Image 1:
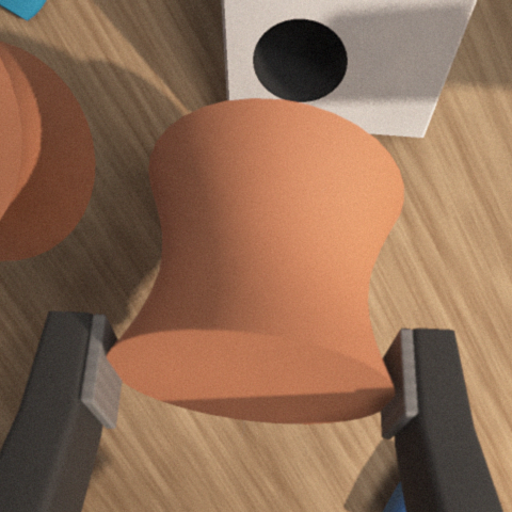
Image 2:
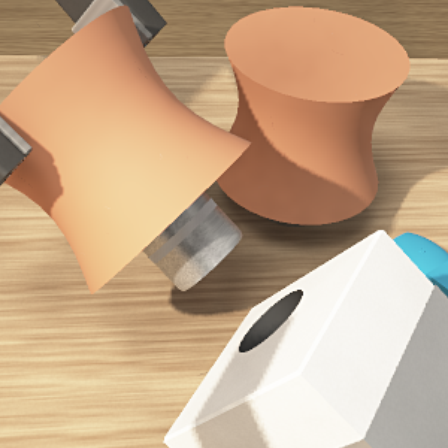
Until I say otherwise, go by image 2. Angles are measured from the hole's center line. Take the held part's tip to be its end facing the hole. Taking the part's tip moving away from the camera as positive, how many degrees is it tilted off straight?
-2.9°
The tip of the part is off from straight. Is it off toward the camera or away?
toward
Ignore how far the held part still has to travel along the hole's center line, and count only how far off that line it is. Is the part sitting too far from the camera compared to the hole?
Yes
